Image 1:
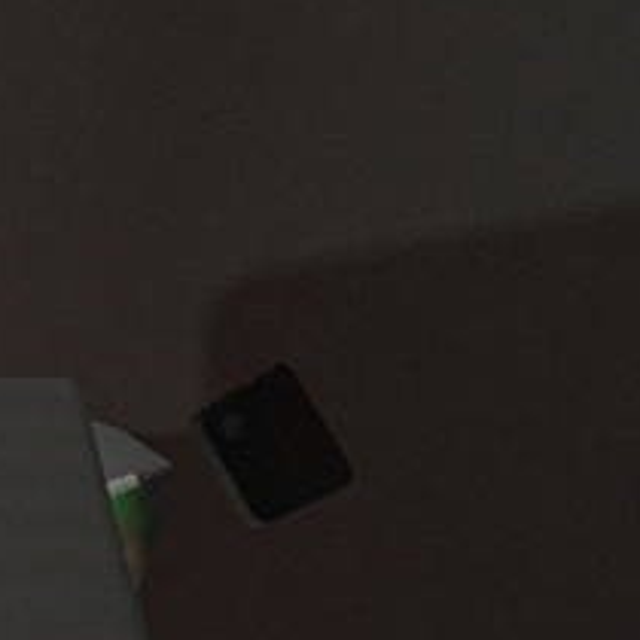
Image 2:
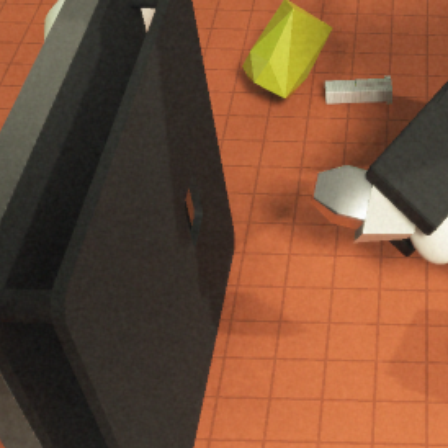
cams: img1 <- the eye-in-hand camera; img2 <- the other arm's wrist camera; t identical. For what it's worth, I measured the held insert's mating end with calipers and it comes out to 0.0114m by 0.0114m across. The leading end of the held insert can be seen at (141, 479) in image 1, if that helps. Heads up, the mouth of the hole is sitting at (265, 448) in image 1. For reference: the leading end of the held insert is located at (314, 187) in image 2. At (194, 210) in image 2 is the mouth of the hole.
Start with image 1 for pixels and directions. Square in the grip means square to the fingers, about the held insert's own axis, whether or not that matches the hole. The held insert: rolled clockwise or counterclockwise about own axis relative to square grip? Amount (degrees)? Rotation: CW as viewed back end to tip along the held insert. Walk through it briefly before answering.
Across its tip, its midline runs from (137, 511) to (144, 445)
Square in the fingers, that would run from (134, 509) to (147, 447)
So it's rolled about 6° counterclockwise
Answer: 6° counterclockwise

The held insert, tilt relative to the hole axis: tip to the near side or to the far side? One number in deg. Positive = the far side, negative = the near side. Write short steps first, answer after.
If it were straight, the held insert would be seen about 39° from end-on
It's seen about 55° from end-on
Its back end leans 55 - 39 = 16° to the far side, so its tip points to the near side
Answer: -16

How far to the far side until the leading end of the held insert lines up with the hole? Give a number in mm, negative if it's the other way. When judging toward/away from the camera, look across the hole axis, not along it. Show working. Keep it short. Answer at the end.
Image 1: tip at (141, 479), hole at (265, 448)
Image 2: tip at (314, 187), hole at (194, 210)
Let g be the gap along the axis, d the offset away from image 1's camera, and s the offset downward in image 1
s ≈ -1.1 mm
In image 1 it looks 8.5 mm out along the axis: 0.52 g + 0.85 d + 0.01 s = 8.5
In image 2 it looks 26.4 mm out along the axis: 0.97 g + 0.13 d + 0.2 s = 26.4
Solving: g = 28.4 mm, d = -7.4 mm
Answer: +7.4
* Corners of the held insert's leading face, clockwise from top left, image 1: (116, 427), (173, 465), (165, 532), (112, 492)
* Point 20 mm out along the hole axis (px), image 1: (140, 495)
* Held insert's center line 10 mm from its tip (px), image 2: (357, 199)
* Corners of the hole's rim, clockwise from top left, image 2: (193, 168), (203, 213), (194, 250), (183, 205)
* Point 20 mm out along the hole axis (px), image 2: (280, 213)
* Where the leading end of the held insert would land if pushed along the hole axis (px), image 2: (188, 183)
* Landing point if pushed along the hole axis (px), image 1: (330, 410)

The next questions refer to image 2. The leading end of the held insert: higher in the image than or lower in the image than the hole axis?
Higher

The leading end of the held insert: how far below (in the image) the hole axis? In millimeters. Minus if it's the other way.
-5.8

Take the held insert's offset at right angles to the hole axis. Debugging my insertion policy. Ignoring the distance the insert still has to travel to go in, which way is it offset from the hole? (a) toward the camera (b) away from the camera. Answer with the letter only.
a
